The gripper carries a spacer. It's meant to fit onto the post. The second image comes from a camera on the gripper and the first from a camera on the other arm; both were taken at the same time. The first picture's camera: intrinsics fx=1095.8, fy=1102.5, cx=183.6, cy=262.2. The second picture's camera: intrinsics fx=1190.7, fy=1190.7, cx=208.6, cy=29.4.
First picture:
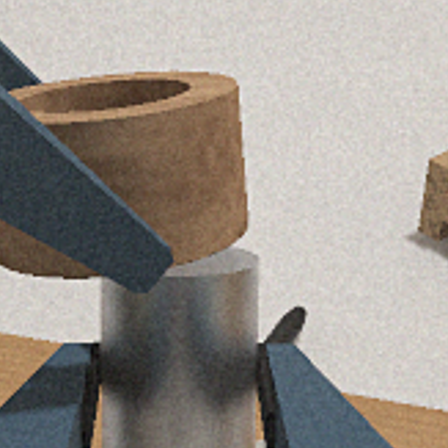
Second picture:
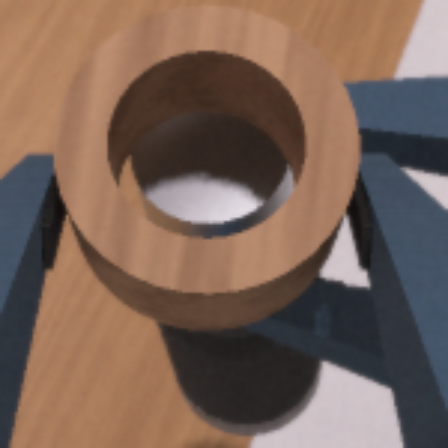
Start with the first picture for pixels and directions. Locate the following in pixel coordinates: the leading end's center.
(119, 235)
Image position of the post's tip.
(179, 258)
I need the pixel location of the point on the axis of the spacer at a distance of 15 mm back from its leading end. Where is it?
(106, 123)
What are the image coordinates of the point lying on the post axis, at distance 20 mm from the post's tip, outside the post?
(180, 107)
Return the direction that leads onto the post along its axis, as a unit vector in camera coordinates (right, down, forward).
[-0.01, 0.98, 0.21]
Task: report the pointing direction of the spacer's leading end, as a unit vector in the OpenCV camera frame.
[0.09, 0.95, 0.31]
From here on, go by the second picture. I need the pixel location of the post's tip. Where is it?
(210, 148)
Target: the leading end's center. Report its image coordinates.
(206, 193)
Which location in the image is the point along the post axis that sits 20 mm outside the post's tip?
(196, 71)
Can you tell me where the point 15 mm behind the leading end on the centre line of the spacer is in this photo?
(206, 152)
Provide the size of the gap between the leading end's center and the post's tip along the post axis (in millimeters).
3.2 mm
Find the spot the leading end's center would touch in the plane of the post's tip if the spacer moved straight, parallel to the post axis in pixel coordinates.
(208, 204)
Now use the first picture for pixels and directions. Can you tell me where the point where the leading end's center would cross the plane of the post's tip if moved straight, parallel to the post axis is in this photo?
(119, 259)
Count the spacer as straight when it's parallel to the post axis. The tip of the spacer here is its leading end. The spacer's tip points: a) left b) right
b
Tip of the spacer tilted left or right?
Right
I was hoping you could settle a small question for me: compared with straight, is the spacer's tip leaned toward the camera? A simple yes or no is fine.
No
